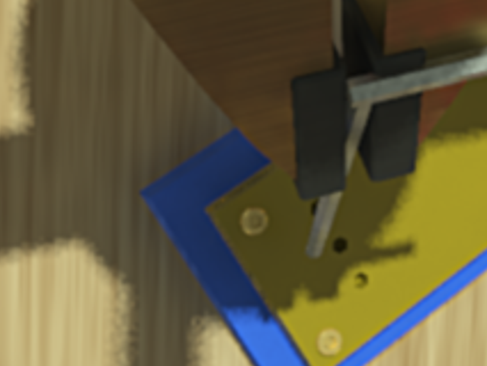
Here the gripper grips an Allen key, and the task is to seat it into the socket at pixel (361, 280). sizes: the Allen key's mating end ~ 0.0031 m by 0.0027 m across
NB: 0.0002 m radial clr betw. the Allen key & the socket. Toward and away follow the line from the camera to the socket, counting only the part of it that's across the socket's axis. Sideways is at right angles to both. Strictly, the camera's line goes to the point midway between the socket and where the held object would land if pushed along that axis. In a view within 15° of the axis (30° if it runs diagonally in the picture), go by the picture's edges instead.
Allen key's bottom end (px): (313,250)
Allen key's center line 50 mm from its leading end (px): (341,159)
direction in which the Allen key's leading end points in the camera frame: [-0.10, 0.31, 0.94]
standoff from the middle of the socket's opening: 1.0 cm
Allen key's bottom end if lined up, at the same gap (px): (383,291)
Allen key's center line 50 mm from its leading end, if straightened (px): (448,314)
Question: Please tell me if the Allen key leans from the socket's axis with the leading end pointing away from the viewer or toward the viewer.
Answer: away
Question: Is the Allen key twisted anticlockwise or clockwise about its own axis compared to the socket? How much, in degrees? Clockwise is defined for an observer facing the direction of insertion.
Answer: Can't tell exactly from this view: probably between 39 degrees clockwise and 0 degrees. I'd look again from closer, or from another side.
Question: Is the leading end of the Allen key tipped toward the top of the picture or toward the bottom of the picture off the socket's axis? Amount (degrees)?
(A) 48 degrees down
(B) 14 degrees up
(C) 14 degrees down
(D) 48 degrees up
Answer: C
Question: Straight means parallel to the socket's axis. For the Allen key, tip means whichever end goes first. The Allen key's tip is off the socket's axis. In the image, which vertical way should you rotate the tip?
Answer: Up
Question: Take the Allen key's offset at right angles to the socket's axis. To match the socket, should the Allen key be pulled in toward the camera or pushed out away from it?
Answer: Pushed out
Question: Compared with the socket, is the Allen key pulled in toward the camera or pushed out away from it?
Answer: Pulled in
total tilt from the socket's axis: 30 degrees
